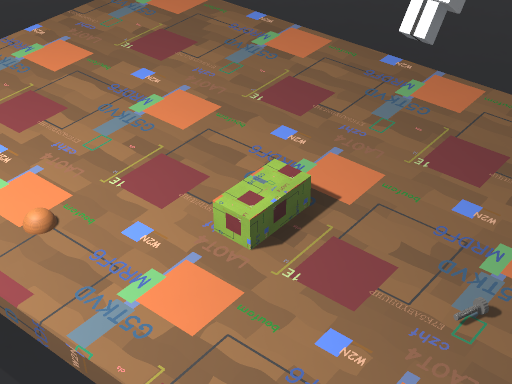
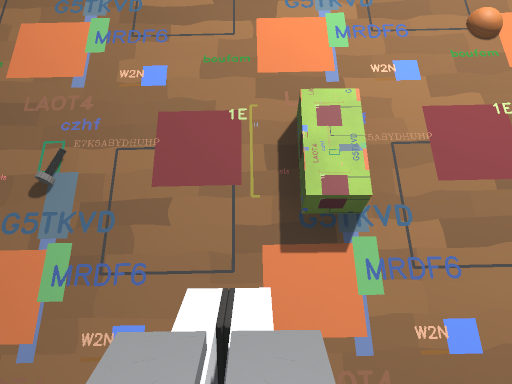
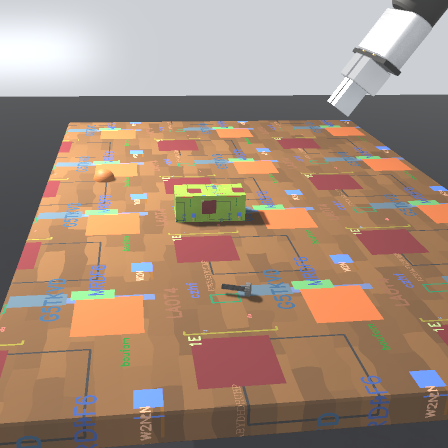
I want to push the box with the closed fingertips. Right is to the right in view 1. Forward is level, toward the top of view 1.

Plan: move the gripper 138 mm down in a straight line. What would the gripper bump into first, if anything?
Nothing
